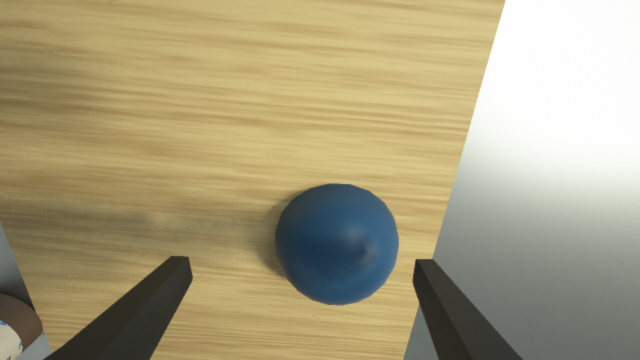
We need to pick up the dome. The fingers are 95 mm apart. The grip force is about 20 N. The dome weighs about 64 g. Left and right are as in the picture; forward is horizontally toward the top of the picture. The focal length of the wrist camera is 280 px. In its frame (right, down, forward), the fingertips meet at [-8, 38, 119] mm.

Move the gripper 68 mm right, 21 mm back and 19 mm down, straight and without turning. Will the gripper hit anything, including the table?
Yes

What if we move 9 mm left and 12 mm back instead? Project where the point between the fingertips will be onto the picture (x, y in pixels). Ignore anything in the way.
[282, 289]

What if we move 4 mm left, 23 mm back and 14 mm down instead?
[297, 286]
